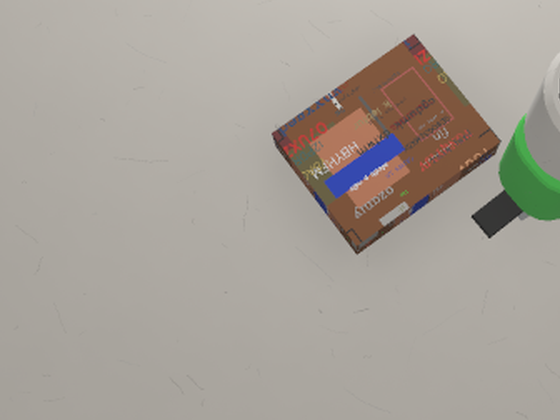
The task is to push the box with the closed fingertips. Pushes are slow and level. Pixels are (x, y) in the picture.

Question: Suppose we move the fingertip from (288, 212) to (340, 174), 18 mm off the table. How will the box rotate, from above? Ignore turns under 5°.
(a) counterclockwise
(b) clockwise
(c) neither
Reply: c
